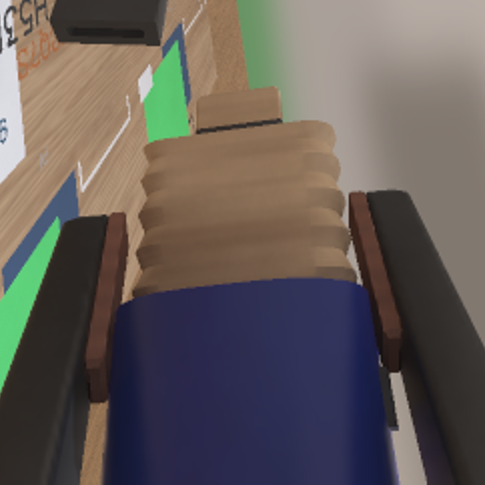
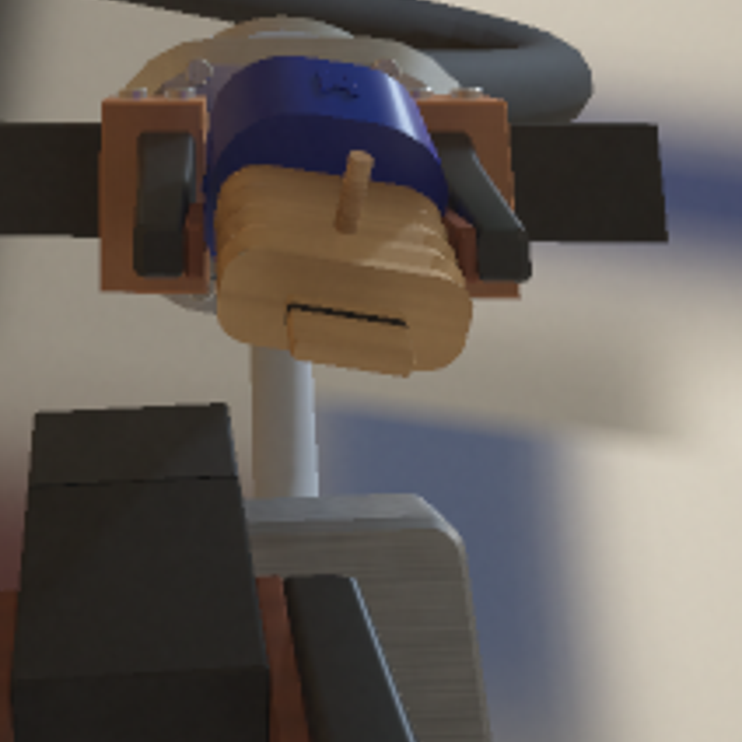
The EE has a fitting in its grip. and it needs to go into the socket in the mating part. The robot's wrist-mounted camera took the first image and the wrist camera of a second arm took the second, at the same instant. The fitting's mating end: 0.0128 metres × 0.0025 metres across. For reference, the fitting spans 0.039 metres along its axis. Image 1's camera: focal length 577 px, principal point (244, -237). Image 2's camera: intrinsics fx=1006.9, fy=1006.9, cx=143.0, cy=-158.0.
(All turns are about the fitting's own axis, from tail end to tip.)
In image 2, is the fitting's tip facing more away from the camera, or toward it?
toward
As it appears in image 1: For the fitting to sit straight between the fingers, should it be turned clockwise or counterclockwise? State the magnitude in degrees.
clockwise, 10 degrees
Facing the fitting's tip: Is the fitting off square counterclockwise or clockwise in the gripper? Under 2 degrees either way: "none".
clockwise
